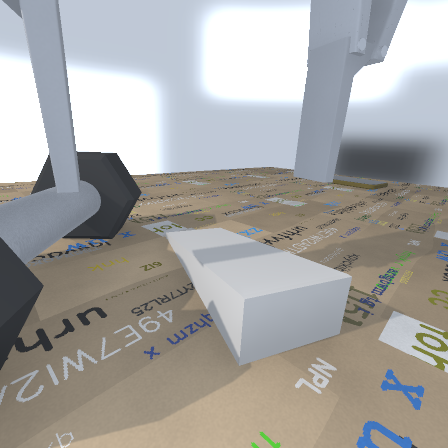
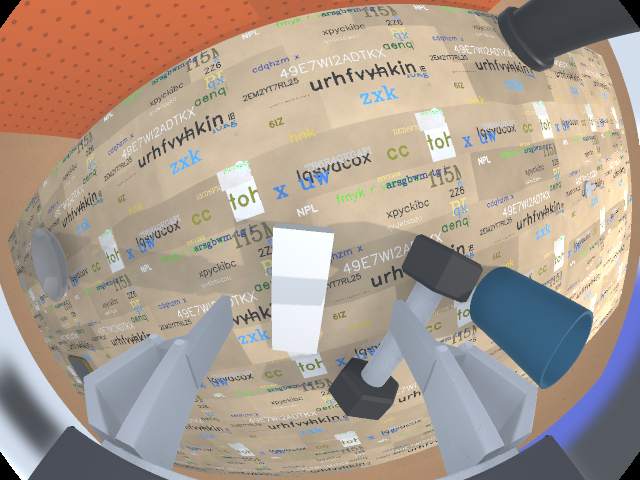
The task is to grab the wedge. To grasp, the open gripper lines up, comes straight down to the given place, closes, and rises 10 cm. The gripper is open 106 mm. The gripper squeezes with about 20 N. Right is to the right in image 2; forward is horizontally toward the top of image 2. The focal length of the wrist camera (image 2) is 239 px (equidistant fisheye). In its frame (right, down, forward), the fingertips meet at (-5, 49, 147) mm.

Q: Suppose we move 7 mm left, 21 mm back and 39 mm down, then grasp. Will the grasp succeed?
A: Yes

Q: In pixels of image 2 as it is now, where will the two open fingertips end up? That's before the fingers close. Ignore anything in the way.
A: (241, 310) and (367, 314)

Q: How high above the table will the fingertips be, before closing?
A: 11 mm

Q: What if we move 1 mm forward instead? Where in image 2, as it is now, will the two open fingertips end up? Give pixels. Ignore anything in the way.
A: (231, 309) and (392, 313)

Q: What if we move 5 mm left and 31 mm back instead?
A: (232, 347) and (380, 352)
